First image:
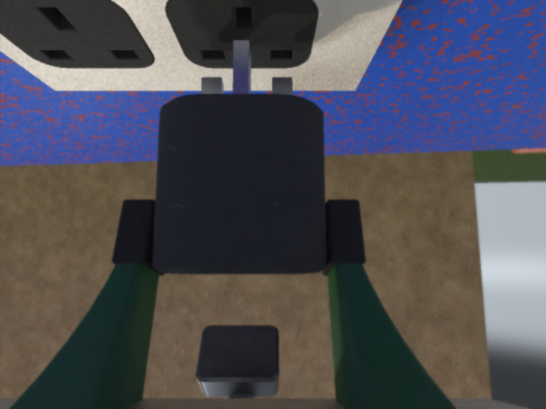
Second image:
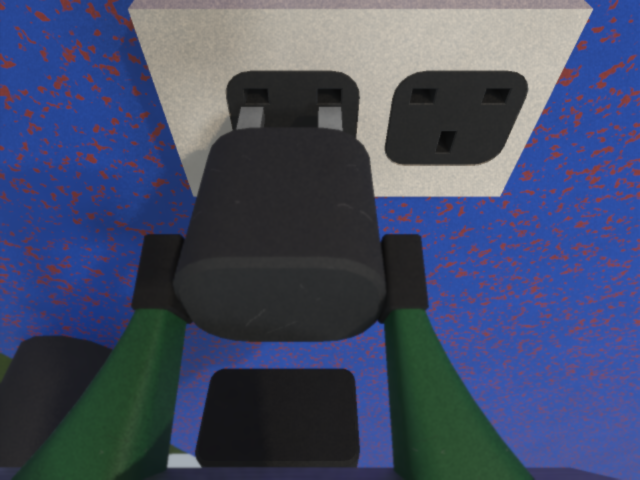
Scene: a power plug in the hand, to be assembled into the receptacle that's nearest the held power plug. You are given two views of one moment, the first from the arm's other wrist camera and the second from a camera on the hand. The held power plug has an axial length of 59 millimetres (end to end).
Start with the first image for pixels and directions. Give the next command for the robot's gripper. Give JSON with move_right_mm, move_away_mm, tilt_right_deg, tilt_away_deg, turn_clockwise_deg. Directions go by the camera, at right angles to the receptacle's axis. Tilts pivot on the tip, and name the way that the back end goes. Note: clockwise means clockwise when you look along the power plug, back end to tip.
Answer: {"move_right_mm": 0.0, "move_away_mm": 0.0, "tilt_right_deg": 0, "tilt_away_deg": 0, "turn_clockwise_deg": 0}
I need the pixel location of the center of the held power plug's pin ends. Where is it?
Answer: (244, 63)
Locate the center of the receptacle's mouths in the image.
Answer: (245, 36)
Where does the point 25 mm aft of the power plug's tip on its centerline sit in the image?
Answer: (243, 146)
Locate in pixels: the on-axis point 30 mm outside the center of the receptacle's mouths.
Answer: (244, 135)
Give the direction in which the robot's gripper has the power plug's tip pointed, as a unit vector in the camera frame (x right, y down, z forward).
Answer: [0.00, -0.99, 0.13]
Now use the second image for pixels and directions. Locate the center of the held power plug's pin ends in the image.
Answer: (293, 139)
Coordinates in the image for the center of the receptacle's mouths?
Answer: (294, 123)
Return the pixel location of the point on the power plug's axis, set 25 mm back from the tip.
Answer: (289, 197)
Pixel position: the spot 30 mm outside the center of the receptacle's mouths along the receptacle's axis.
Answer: (289, 188)
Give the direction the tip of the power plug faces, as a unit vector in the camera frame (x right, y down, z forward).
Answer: [0.00, -0.78, 0.63]
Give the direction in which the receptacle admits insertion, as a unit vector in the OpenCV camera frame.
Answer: [0.00, -0.78, 0.63]
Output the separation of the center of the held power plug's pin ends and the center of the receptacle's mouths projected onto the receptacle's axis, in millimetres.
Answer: 8.2
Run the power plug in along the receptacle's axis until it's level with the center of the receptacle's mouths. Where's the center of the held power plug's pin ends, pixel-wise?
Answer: (294, 123)
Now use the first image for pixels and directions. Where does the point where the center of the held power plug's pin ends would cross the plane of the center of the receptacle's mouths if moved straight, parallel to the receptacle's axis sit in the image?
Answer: (245, 36)
